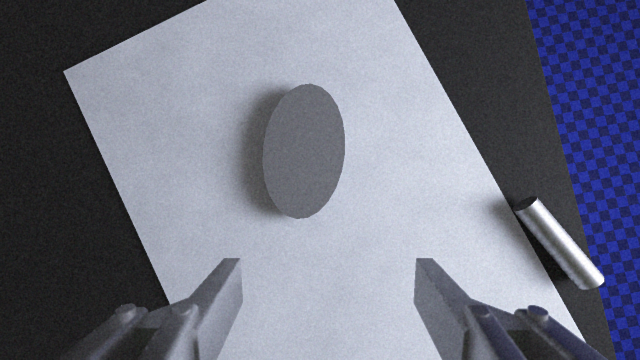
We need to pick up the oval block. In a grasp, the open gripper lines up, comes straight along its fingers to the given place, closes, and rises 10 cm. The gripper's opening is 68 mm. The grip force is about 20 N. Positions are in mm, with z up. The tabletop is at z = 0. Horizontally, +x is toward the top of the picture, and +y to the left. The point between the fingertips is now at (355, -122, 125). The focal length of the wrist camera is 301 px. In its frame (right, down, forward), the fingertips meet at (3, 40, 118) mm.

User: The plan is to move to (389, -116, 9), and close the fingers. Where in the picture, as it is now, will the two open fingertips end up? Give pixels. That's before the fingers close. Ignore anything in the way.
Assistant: (274, 197) and (361, 197)

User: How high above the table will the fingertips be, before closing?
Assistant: 9 mm

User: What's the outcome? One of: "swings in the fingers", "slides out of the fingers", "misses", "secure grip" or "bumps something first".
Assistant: bumps something first

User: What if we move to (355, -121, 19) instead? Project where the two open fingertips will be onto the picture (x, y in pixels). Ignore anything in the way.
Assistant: (278, 243) and (369, 243)

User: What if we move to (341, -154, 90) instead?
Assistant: (322, 292) and (457, 292)
